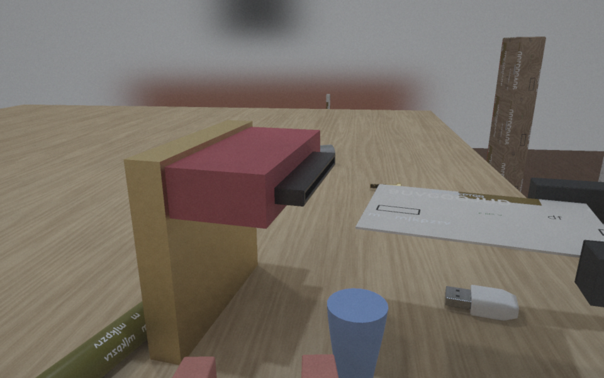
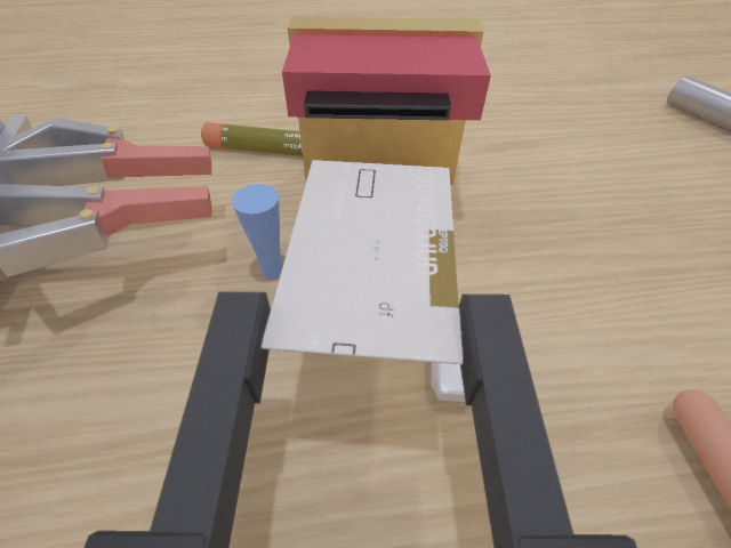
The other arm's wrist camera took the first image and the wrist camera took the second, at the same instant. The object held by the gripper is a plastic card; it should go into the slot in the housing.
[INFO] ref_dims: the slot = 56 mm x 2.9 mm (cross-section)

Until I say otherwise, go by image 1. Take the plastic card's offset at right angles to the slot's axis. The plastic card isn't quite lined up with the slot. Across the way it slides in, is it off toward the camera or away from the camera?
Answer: away
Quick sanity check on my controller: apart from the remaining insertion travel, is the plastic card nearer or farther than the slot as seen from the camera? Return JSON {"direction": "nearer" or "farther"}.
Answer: {"direction": "farther"}
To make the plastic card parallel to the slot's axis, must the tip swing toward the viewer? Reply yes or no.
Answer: Yes
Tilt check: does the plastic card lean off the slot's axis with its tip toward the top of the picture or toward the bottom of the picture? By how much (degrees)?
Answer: Up, 1.2 deg
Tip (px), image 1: (368, 203)
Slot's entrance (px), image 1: (322, 175)
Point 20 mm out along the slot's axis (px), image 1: (370, 179)
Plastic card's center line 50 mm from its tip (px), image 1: (497, 217)
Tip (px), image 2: (380, 164)
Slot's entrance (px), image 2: (377, 112)
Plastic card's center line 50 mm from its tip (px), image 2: (370, 257)
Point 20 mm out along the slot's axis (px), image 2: (377, 140)
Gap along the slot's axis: 19.8 mm
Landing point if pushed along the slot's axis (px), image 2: (380, 136)
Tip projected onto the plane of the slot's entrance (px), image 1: (322, 199)
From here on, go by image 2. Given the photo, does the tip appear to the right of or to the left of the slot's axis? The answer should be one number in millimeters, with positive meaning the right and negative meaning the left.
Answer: 1.1
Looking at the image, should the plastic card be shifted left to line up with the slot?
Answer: Yes
